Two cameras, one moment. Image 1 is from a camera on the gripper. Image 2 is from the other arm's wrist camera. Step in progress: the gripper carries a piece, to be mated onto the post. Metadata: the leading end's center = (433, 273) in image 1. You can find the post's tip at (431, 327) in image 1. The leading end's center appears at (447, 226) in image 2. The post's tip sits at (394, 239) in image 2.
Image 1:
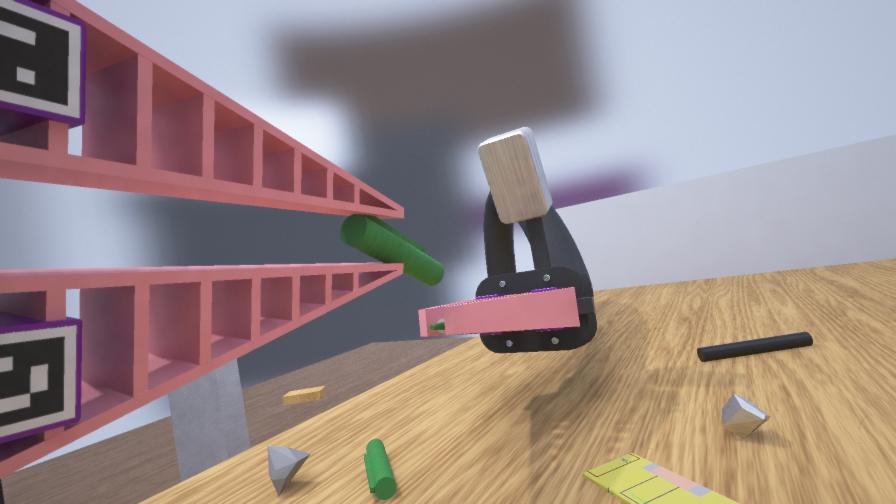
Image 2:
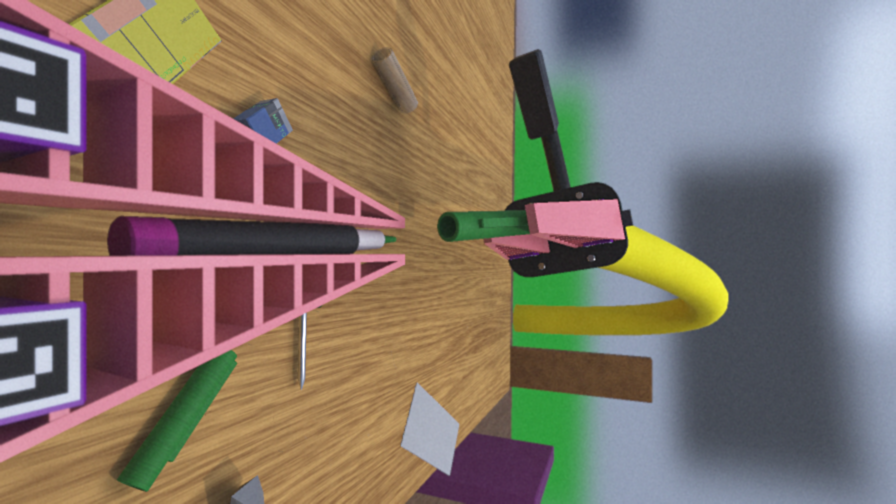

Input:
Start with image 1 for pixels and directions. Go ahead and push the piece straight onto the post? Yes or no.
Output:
No. Swing the piece's rear end 13° down in the image, pivoting on its leading end. Move the piece 24.4 mm down in the image and 2.4 mm farther from the camera. Then slide it straight on.
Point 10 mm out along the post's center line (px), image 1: (420, 329)
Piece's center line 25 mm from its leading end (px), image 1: (404, 257)
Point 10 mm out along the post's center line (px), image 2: (408, 239)
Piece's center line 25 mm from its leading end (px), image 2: (487, 224)
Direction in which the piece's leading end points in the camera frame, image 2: [-0.67, 0.08, -0.74]
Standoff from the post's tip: 1.4 mm
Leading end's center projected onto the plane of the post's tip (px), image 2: (445, 226)
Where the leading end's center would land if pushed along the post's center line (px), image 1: (434, 273)
